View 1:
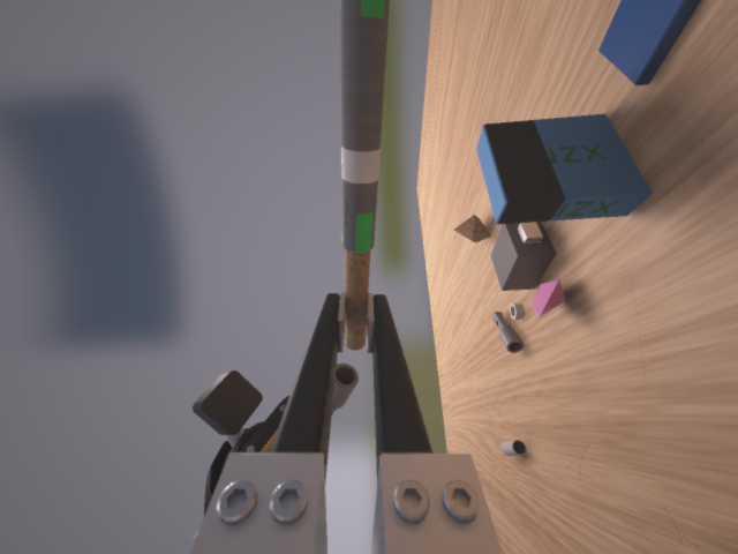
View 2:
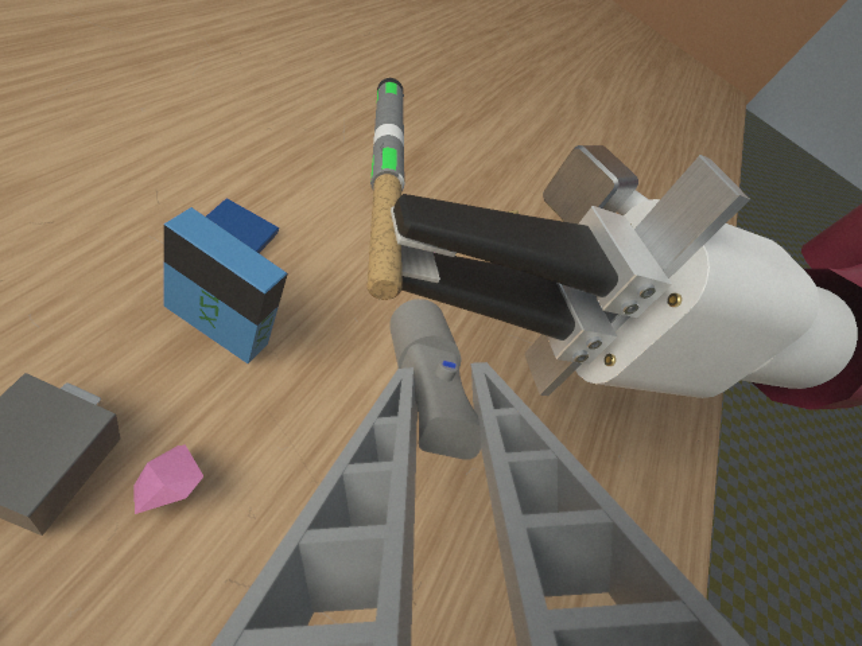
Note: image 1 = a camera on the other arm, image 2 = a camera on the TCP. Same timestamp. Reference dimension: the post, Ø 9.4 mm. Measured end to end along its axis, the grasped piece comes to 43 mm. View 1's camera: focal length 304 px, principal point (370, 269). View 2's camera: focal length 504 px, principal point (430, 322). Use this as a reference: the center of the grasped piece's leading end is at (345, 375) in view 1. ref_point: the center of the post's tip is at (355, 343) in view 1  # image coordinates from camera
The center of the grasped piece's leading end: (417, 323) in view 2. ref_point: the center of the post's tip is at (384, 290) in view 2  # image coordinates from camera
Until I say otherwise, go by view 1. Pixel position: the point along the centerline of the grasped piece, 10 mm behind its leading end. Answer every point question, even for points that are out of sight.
(338, 386)
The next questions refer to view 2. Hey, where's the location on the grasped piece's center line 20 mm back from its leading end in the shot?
(431, 366)
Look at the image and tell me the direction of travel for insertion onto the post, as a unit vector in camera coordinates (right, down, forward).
[-0.04, -0.72, 0.70]
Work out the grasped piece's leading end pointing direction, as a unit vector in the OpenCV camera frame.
[-0.17, -0.47, 0.87]
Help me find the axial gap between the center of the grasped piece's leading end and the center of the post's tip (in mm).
13.9
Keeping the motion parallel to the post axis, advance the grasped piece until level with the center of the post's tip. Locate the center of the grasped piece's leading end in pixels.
(416, 286)
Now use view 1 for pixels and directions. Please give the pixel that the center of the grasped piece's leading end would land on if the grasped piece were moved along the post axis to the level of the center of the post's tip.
(345, 356)
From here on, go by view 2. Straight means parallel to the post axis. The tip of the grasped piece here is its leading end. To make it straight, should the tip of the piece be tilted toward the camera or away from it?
The tip should be tilted 18° toward the camera.
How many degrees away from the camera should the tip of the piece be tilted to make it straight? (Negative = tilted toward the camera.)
-18°
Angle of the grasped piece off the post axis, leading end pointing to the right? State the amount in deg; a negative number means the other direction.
-7
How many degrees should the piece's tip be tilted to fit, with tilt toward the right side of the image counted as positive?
7°
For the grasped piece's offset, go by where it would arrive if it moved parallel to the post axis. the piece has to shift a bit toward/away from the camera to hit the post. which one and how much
away, 1.2 mm
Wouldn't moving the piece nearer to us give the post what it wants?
No
